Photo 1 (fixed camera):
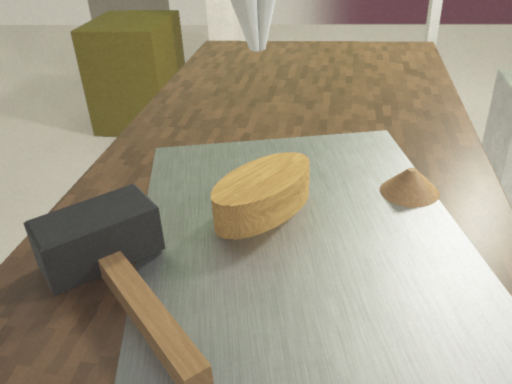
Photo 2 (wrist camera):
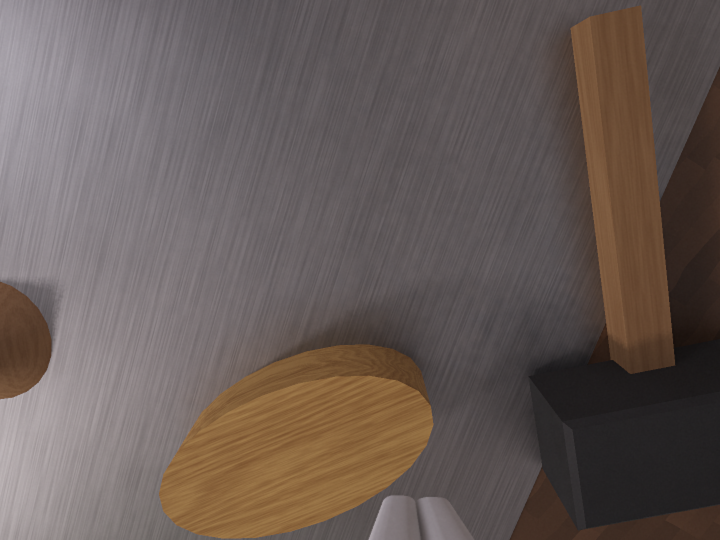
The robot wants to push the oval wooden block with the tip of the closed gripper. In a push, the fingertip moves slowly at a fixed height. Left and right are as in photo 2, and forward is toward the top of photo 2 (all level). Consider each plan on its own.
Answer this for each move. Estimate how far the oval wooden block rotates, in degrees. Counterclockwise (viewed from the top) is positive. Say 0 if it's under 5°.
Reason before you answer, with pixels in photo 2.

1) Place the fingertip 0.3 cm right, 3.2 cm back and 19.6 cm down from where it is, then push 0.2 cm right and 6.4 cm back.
Center of mass: (298, 437)
Path: (381, 320) to (384, 435)
Looking along the push, its line passes 4.4 cm left of the center of mass.
Pushing on the left turns it clockwise.
Answer: -39

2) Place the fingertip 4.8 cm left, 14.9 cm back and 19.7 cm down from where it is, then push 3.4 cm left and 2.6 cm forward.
Center of mass: (298, 437)
Path: (287, 523) to (224, 481)
Looking along the push, its line passes 5.1 cm left of the center of mass.
Pushing on the left turns it clockwise.
Answer: -16

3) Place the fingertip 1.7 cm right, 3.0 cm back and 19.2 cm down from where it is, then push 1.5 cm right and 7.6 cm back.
Center of mass: (298, 437)
Path: (409, 318) to (435, 456)
Looking along the push, its line passes 6.6 cm left of the center of mass.
Pushing on the left turns it clockwise.
Answer: -39

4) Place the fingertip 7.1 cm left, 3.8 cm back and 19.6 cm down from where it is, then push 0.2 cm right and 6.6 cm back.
Center of mass: (298, 437)
Path: (233, 332) to (243, 450)
Looking along the push, its line passes 3.1 cm right of the center of mass.
Pushing on the right turns it counterclockwise.
Answer: 39

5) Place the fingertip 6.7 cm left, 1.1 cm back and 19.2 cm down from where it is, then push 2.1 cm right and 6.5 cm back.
Center of mass: (298, 437)
Path: (238, 281) to (285, 405)
Looking along the push, its line passes 0.2 cm right of the center of mass.
That leaves almost no lever to turn it.
Answer: 0
